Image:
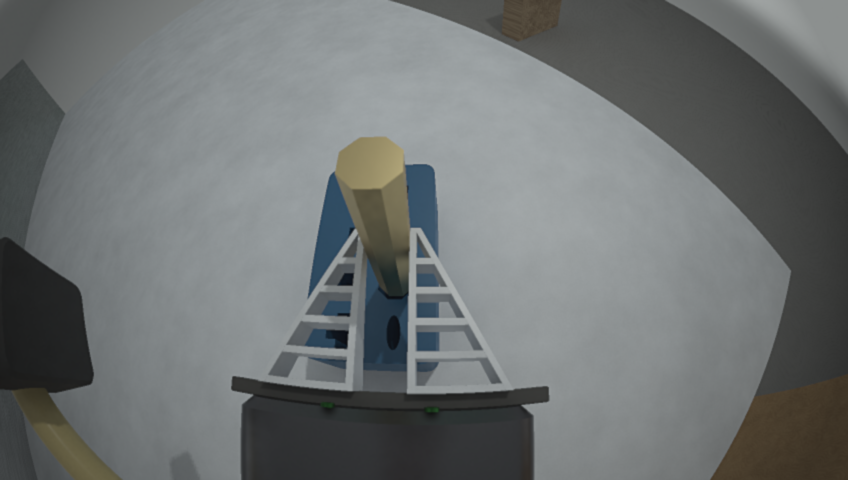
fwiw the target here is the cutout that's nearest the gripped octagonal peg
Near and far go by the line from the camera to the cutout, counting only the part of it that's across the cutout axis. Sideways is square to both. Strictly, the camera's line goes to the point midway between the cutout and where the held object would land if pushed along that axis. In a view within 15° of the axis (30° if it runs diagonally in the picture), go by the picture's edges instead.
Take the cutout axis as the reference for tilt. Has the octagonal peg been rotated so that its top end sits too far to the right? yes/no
yes
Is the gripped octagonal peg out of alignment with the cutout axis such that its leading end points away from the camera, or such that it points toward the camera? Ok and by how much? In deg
away, 3.5°
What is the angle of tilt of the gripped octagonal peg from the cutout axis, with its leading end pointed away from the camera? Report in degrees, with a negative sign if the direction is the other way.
+3.5
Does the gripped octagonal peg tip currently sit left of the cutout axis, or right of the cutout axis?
right
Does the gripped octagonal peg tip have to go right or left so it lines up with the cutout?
left
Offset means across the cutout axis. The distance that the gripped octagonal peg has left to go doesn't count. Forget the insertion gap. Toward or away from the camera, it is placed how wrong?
Too much toward the camera
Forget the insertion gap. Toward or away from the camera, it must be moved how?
Away from the camera
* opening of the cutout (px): (395, 282)
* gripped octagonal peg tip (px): (396, 279)
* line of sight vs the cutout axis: 22.1°
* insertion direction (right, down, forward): [0.08, 0.46, 0.88]
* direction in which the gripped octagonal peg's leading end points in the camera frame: [0.00, 0.43, 0.90]
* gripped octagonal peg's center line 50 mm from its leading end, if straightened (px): (377, 234)
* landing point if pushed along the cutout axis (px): (399, 284)
